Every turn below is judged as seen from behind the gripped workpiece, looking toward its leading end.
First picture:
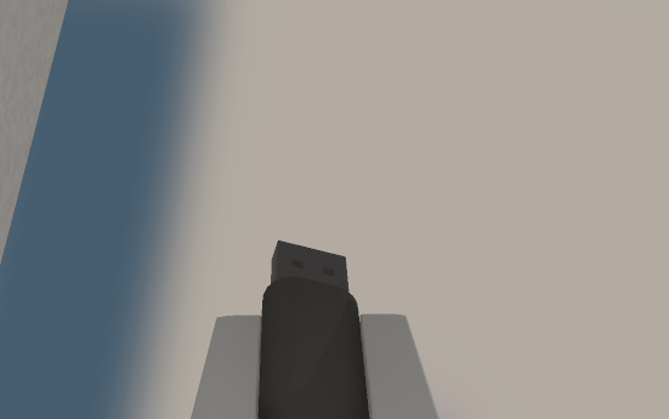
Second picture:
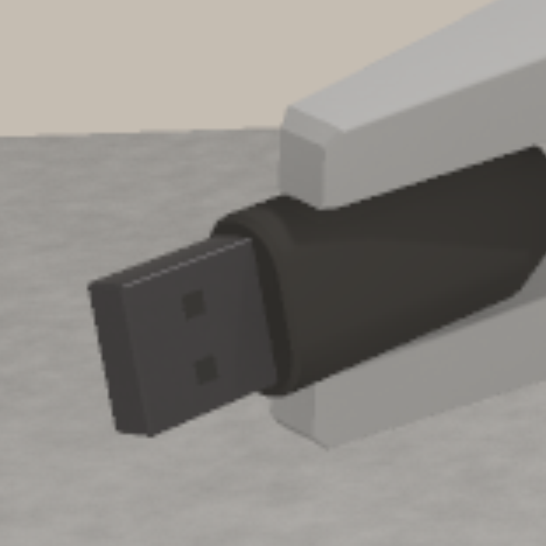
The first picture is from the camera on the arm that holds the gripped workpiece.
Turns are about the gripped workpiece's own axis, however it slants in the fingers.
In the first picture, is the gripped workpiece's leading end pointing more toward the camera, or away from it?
away
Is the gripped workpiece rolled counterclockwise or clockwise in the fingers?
clockwise
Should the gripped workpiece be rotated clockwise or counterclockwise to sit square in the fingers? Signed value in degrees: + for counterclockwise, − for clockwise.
+18
